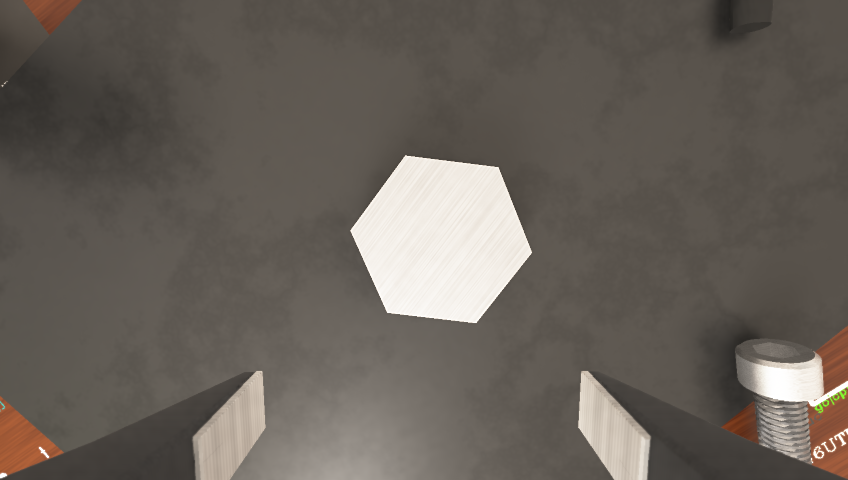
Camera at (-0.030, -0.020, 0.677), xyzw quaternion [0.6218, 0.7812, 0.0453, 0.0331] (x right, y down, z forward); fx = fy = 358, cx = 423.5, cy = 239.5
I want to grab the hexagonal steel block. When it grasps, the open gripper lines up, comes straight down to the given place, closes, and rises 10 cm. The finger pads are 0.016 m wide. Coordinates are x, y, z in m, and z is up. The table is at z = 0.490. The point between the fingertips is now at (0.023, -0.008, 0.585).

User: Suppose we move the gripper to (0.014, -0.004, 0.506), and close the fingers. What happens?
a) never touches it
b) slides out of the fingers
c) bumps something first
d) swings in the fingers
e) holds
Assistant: b

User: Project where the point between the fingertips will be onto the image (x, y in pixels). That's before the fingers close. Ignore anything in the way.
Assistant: (434, 294)

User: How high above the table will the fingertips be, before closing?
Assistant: 0.016 m

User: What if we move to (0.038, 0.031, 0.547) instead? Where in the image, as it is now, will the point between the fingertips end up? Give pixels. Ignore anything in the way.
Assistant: (511, 402)

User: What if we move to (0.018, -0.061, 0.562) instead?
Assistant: (268, 312)

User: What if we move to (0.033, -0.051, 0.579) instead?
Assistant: (268, 388)
